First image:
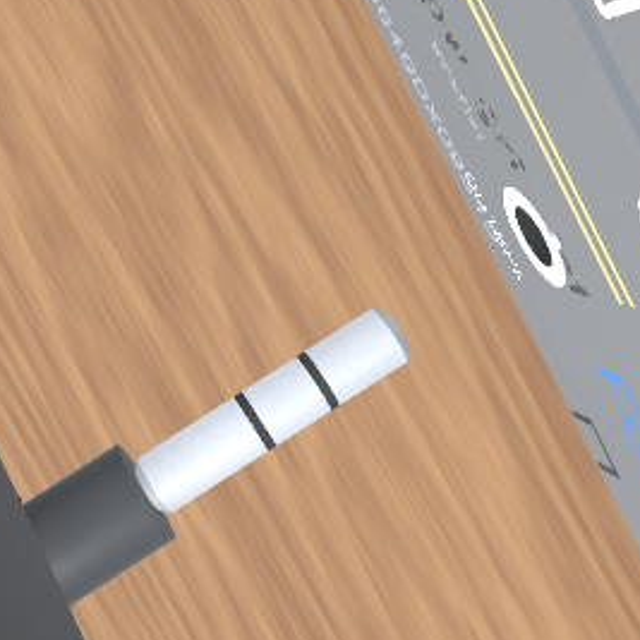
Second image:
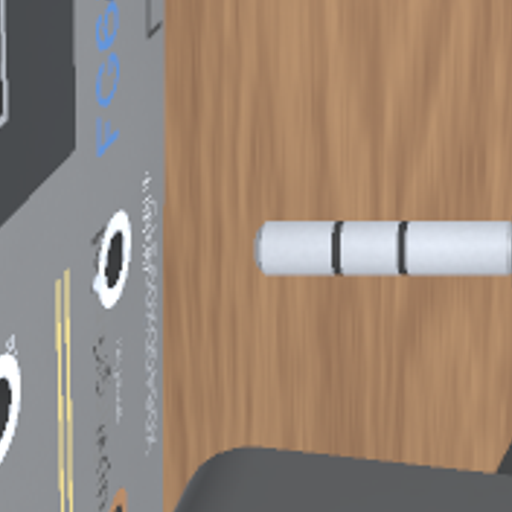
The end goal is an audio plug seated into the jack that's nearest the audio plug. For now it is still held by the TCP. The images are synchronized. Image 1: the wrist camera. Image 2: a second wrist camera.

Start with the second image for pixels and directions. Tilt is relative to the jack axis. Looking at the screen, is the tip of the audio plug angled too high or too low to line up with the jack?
Too low

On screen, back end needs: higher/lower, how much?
Lower, 5°

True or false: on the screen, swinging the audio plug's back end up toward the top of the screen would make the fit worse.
True

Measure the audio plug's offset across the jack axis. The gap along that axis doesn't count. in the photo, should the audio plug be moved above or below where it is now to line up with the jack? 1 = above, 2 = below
2

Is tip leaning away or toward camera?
away

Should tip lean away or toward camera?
toward

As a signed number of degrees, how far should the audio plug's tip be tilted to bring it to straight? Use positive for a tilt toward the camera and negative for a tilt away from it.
+3°
